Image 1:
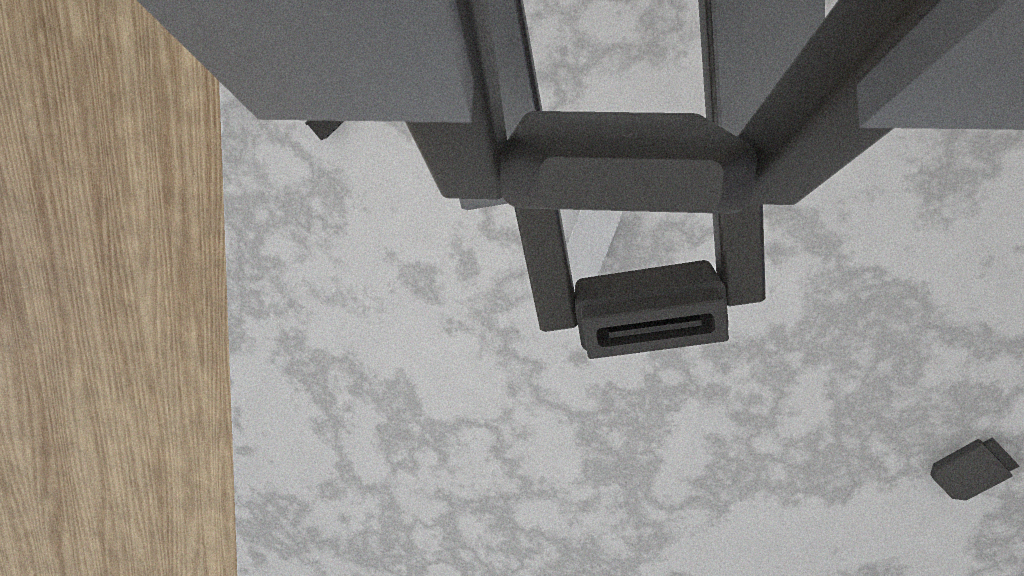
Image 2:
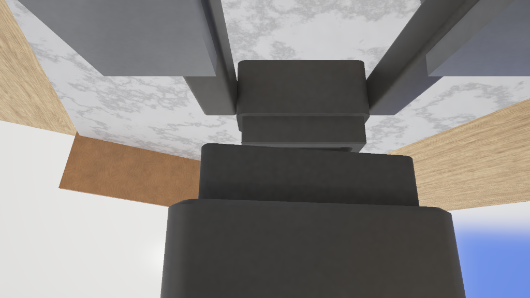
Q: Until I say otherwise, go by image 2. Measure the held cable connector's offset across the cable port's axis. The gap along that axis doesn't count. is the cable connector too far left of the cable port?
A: no
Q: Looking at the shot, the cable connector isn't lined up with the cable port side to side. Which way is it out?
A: Right
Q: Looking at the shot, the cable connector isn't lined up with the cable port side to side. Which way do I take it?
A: Left
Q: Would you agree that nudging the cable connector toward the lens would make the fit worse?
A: Yes
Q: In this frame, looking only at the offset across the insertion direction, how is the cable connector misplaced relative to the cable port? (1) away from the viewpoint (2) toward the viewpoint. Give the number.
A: 2
